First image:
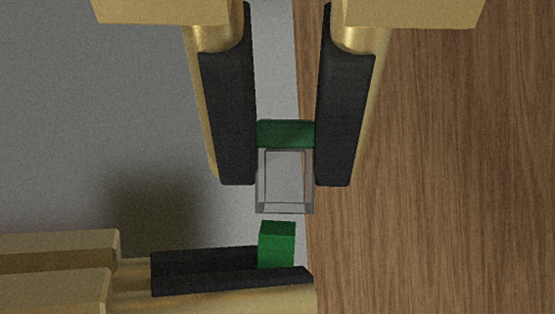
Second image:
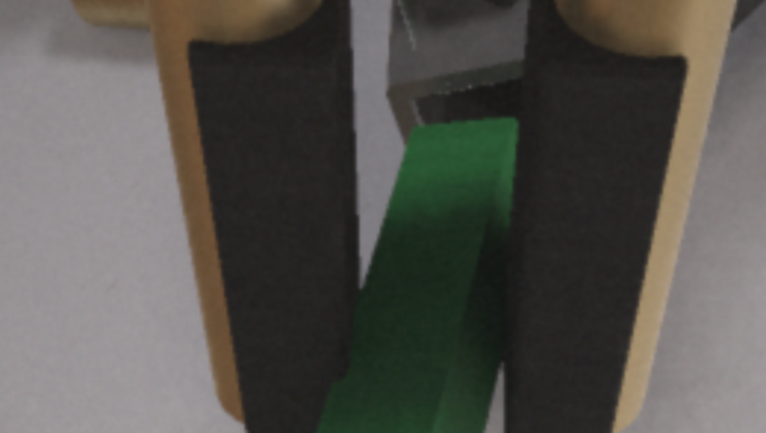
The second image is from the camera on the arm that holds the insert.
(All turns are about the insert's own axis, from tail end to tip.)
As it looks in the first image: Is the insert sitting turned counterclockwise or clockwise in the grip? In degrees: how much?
18.5° clockwise
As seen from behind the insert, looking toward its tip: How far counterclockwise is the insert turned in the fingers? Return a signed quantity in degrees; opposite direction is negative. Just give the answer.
18.5
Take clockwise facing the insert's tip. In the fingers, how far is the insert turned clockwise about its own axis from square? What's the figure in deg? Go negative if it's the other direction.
18.5
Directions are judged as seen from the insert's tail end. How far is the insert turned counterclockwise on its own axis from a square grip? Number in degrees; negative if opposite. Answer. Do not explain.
18.5
